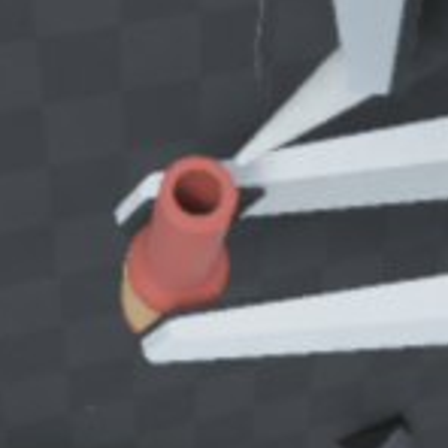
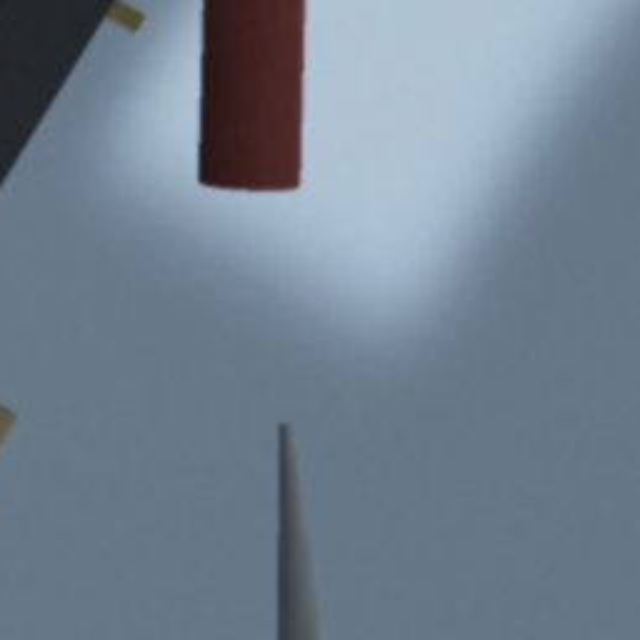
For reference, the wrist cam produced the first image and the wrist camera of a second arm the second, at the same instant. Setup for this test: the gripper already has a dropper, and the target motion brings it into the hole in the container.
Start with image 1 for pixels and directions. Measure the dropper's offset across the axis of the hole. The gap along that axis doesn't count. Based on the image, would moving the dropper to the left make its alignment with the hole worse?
No
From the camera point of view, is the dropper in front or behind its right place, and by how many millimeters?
In front, 2.4 mm
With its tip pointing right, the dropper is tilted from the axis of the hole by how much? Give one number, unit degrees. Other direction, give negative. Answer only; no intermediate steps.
-16.9
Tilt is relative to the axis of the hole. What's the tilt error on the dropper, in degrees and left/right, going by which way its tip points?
16.9° left
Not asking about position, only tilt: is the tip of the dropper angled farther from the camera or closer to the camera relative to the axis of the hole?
closer
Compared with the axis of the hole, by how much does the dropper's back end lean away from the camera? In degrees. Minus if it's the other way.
6.7
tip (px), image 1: [240, 160]
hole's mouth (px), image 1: [197, 192]
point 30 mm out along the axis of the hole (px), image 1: [221, 109]
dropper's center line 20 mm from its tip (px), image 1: [321, 97]
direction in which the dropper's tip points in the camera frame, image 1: [-0.46, 0.29, 0.84]
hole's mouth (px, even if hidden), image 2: [248, 186]
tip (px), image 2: [285, 423]
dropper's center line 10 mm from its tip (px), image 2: [293, 534]
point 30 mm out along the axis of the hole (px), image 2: [240, 484]
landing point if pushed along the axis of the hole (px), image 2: [291, 190]
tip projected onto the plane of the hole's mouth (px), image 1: [220, 218]
